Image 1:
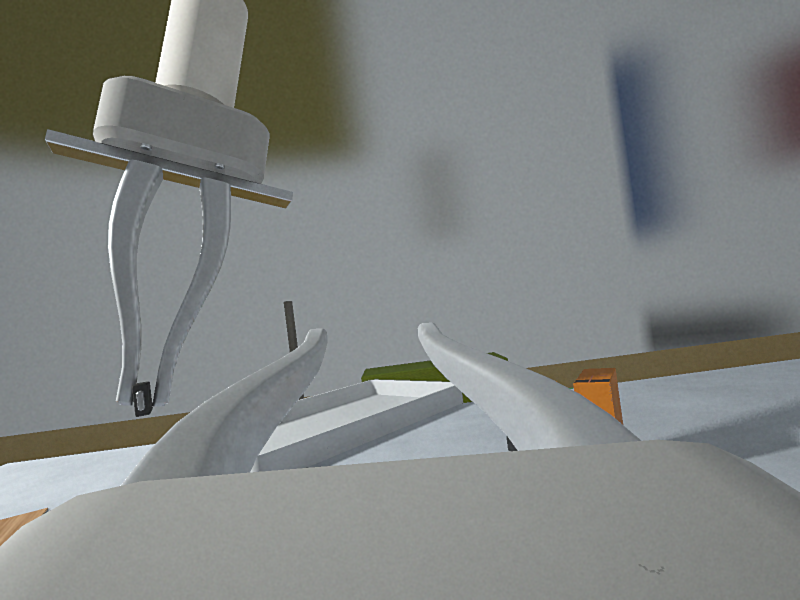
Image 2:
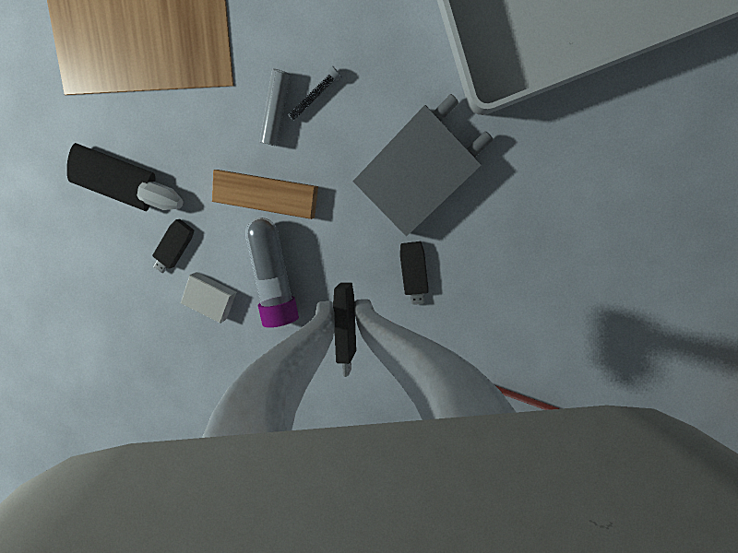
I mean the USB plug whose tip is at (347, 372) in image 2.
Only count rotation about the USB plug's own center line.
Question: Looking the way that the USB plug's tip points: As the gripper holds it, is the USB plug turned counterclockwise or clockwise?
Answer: clockwise
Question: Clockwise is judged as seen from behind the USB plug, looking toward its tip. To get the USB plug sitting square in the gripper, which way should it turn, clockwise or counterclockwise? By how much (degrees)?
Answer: counterclockwise, 14°
